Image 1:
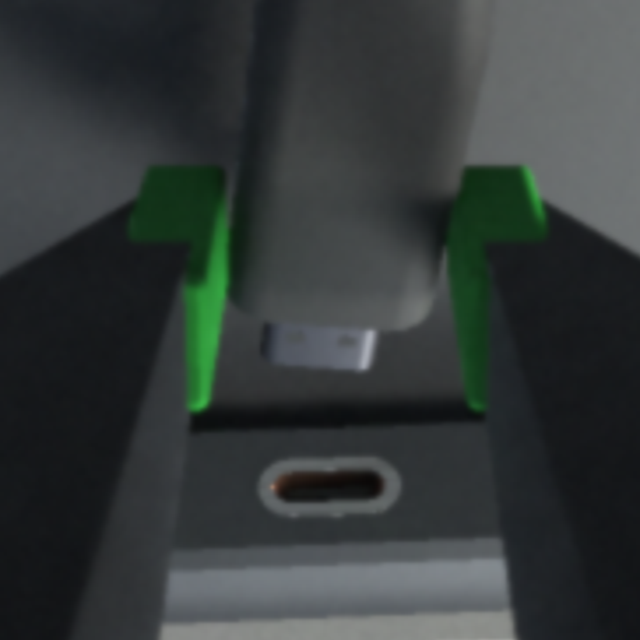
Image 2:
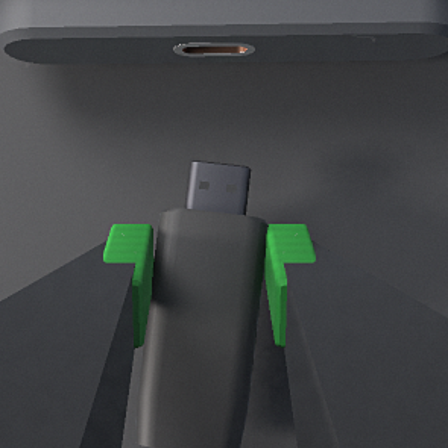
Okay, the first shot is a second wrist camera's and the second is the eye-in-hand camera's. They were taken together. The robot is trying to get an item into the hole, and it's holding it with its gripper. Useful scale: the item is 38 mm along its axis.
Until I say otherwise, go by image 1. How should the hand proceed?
Tilt the item's back end 7° left, pivoting on its tip. Twist it 3° counterclockwise, as seen from its back end. Move the item 0.9 mm right. Then guide it straight in.
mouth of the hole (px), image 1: (329, 486)
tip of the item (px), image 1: (316, 356)
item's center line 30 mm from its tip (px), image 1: (369, 42)
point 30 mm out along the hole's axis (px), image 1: (329, 222)
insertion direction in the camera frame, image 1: [0.00, 0.70, 0.72]
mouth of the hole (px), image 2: (214, 49)
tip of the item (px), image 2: (220, 164)
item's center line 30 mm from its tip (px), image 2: (194, 387)
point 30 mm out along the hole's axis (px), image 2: (213, 267)
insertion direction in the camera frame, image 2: [0.00, -0.99, 0.12]
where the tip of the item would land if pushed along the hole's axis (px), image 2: (220, 49)
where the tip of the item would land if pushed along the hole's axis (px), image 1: (317, 487)
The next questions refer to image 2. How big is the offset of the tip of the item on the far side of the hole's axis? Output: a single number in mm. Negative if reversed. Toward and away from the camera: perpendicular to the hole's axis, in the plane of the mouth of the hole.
-0.1
